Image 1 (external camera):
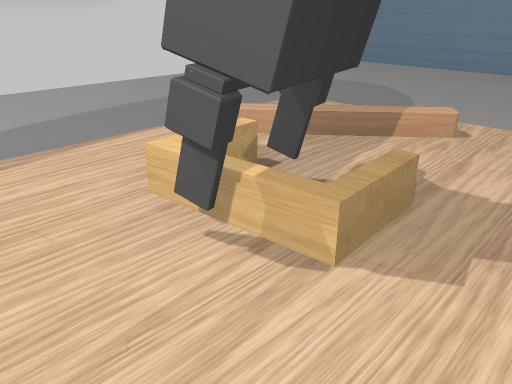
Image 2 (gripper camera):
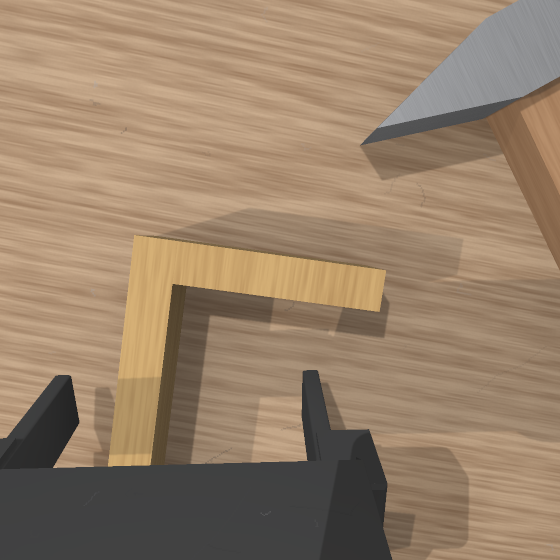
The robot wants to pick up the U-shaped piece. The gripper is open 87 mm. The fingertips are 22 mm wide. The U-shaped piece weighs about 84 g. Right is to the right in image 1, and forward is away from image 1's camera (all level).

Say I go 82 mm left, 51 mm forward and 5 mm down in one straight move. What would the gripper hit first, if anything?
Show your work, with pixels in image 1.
Path of the gripper's tip: (244, 172) to (127, 153)
Height above the table: 21 mm to 15 mm
After 27 mm, a finger hits the U-shaped piece at (237, 140).
Answer: The U-shaped piece
